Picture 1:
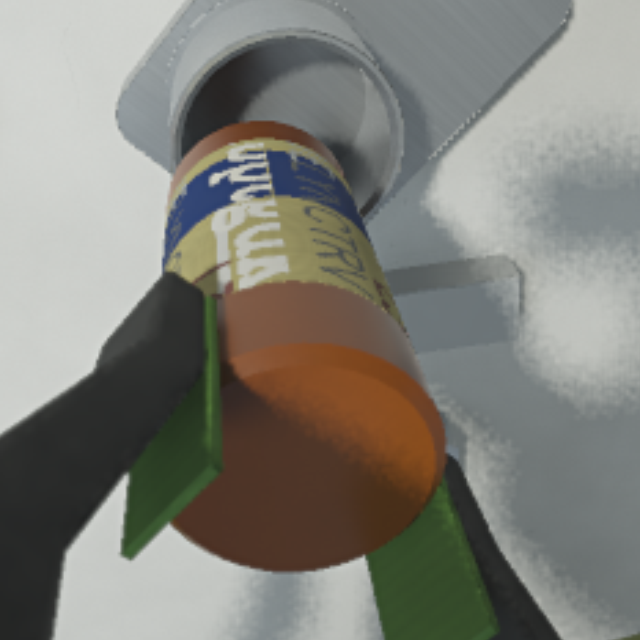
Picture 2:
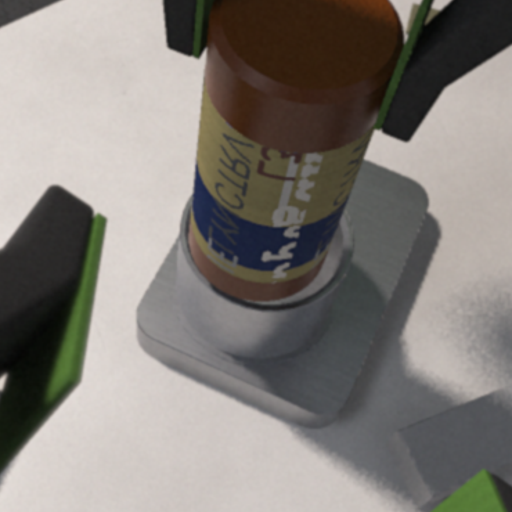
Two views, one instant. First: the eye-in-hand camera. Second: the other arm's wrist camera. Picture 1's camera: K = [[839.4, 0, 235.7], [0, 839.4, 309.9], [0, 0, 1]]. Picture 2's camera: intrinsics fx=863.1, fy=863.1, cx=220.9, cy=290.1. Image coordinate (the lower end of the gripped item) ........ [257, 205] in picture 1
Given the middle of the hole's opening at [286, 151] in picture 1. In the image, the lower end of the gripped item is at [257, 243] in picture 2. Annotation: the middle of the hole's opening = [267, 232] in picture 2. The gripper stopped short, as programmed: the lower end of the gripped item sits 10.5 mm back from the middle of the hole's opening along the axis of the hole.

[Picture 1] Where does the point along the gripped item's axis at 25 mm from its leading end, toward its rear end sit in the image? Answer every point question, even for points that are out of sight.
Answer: [265, 257]
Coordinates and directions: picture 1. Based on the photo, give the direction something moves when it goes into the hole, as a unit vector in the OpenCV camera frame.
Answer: [-0.04, -0.52, 0.86]
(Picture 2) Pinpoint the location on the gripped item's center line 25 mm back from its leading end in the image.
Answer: [268, 195]
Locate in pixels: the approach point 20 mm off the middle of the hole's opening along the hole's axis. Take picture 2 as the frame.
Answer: [276, 196]
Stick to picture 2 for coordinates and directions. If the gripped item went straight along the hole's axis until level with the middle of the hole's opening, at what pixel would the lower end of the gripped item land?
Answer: [253, 261]
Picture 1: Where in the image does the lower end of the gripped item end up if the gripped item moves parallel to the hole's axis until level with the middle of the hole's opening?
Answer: [254, 187]
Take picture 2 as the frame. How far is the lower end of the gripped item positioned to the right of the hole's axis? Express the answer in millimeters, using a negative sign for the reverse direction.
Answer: -2
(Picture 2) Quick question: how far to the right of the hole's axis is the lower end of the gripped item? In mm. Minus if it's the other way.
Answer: -2
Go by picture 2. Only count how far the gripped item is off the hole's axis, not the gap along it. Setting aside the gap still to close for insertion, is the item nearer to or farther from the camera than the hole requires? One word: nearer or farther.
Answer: nearer
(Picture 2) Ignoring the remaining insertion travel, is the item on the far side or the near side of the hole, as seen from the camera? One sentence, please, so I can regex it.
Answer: It is on the near side.
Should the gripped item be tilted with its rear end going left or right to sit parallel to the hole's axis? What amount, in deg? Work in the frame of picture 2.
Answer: 0°
